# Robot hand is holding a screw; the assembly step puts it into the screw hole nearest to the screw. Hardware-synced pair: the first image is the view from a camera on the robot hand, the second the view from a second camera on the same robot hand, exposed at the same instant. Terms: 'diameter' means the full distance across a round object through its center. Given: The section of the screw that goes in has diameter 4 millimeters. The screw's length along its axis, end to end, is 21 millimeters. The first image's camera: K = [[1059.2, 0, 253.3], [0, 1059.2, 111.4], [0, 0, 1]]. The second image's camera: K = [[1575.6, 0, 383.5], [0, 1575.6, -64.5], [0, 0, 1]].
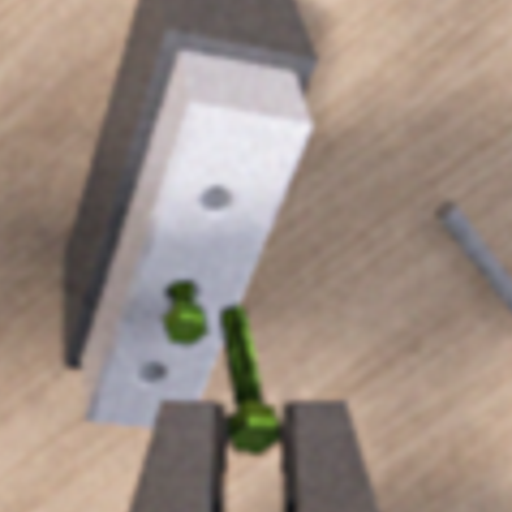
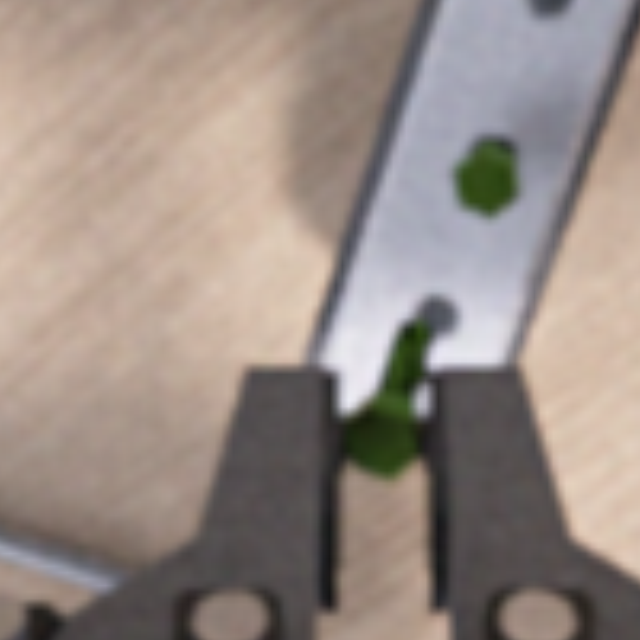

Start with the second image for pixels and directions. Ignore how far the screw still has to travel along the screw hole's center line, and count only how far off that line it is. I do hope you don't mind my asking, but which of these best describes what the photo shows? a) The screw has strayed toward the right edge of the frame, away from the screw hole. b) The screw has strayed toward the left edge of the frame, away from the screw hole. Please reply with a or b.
b
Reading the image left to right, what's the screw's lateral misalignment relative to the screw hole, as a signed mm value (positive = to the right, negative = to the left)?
-1.6 mm
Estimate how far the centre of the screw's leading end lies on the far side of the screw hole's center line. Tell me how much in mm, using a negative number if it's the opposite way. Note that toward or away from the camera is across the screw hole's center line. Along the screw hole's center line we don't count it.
-5.4
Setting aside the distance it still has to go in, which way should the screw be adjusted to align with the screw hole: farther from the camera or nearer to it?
Farther
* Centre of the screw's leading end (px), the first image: (232, 314)
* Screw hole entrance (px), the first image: (215, 201)
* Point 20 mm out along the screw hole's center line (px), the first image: (233, 298)
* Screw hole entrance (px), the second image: (437, 317)
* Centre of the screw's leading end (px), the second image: (414, 335)
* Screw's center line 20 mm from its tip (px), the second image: (382, 440)
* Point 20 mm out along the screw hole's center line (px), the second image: (412, 407)
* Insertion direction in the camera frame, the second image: [0.15, -0.17, 0.97]
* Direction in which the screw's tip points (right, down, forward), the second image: [0.15, -0.17, 0.97]
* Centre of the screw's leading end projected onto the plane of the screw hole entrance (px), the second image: (436, 266)
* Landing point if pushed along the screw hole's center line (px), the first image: (217, 230)
